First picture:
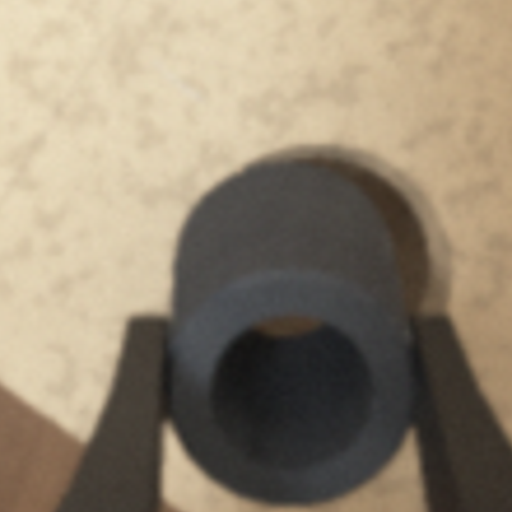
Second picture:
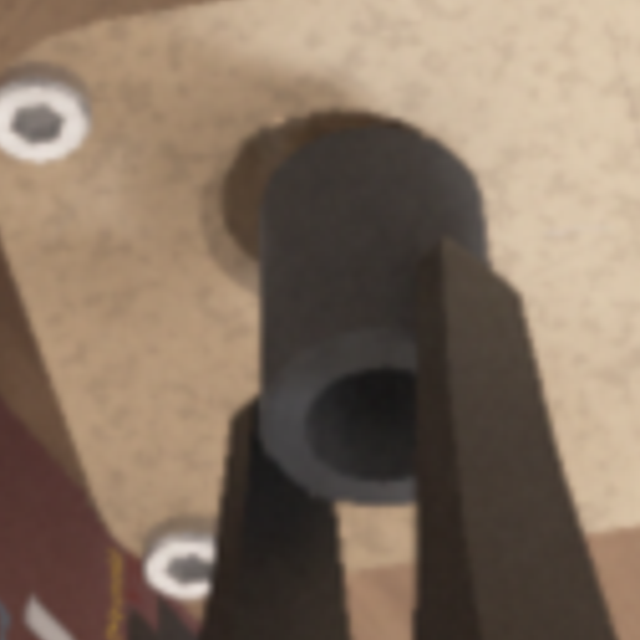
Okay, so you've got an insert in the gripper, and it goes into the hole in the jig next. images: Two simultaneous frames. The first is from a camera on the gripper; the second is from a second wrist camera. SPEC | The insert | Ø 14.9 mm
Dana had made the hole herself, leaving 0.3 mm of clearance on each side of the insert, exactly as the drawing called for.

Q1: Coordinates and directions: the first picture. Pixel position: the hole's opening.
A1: x=318, y=273
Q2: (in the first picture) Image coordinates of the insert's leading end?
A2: x=283, y=267
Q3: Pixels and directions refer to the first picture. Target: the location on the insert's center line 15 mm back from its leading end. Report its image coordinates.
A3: x=290, y=368
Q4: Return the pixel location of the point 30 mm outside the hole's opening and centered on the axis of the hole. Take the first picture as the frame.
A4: x=344, y=491
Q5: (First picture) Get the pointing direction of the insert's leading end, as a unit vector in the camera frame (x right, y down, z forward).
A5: [0.00, -0.16, 0.99]
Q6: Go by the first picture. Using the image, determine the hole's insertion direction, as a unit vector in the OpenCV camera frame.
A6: [0.00, -0.13, 0.99]
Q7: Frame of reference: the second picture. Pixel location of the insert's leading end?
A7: x=372, y=214
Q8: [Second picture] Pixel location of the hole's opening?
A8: x=336, y=214
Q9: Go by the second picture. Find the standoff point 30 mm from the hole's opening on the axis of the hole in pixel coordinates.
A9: x=359, y=594
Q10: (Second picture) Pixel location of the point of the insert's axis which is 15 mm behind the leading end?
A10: x=382, y=386
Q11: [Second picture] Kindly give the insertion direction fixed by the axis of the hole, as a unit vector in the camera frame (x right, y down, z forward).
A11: [-0.03, -0.52, 0.85]
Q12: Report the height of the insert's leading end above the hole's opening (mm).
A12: 1.3 mm
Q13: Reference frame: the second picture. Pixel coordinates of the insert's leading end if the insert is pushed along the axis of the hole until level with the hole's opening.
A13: x=371, y=200
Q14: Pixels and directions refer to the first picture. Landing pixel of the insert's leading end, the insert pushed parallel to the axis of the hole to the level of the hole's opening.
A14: x=283, y=260
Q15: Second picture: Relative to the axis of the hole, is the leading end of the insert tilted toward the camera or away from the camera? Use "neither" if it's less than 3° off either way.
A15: neither
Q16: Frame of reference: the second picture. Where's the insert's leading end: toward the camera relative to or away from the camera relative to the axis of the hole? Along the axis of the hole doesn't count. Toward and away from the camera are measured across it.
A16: toward
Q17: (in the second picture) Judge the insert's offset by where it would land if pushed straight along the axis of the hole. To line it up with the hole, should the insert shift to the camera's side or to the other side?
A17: the other side
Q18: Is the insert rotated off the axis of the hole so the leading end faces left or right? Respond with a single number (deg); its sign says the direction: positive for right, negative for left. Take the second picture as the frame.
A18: +1
